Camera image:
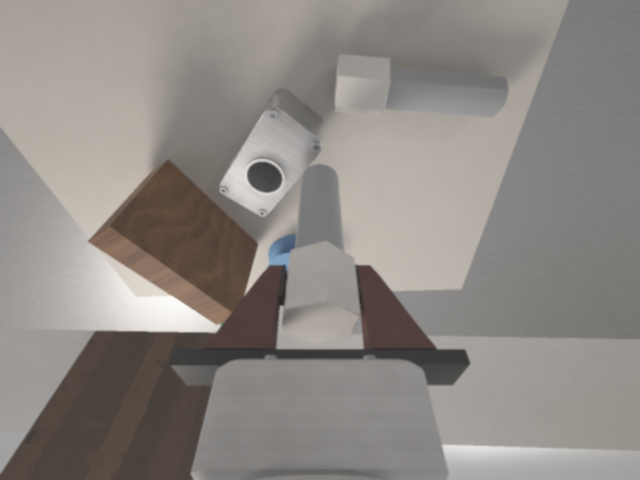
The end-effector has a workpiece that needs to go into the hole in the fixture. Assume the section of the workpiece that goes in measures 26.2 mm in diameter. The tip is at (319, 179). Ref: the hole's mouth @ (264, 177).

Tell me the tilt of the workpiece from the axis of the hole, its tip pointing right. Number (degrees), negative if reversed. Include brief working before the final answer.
Tip at (319, 179)
50 mm back along its center line: (319, 226)
If it were straight, that would be at (316, 224)
The difference has a component of 3.5 px right
At about 1.72 px/mm, that's 3.5 / 1.72 = 2.0 mm
Its tail end leans asin(2.0 / 50) = 2° that way, so its tip points left
So: -2
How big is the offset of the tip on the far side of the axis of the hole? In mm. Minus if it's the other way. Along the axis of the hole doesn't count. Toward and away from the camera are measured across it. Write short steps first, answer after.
Tip at (319, 179), hole at (264, 177)
Gap along the axis ≈ 10.8 mm
Pushed straight in, it lands at (320, 171)
Its miss has a component of 18.3 px toward the camera
Scale that way ≈ 1.2 px/mm
Offset = 18.3 / 1.2 = 15.3 mm
So: -15.3
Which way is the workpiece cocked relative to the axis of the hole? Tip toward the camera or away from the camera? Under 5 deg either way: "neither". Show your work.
If it were straight, the workpiece would be seen about 31° from end-on
It's seen about 33° from end-on
Its tail end leans 33 - 31 = 2° away from the camera, so its tip points toward the camera
So: neither
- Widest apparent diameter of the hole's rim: 37 px
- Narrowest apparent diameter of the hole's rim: 30 px
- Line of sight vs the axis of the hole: 32 deg
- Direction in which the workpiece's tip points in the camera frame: [0.00, -0.70, 0.72]
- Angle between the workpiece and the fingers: 0 deg
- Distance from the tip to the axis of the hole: 41.7 mm
